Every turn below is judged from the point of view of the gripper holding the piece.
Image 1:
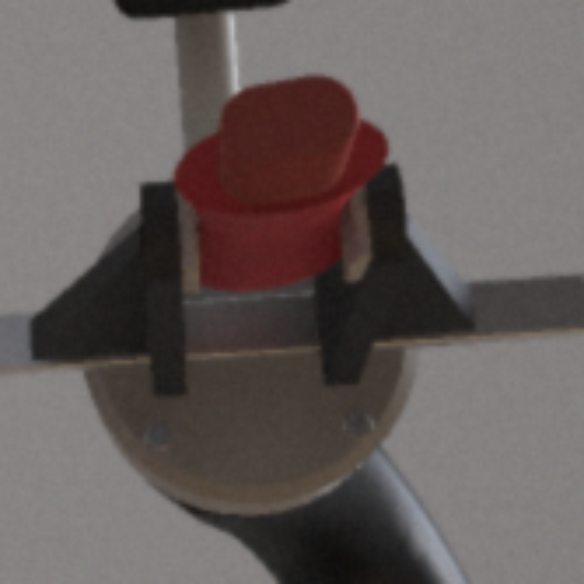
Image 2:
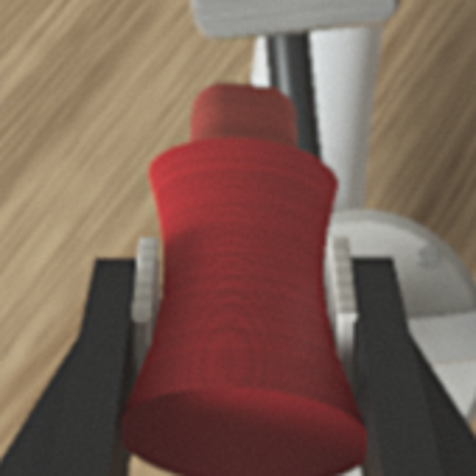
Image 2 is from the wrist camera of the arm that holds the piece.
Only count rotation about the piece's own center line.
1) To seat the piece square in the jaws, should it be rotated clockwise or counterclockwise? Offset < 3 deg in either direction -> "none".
Counterclockwise
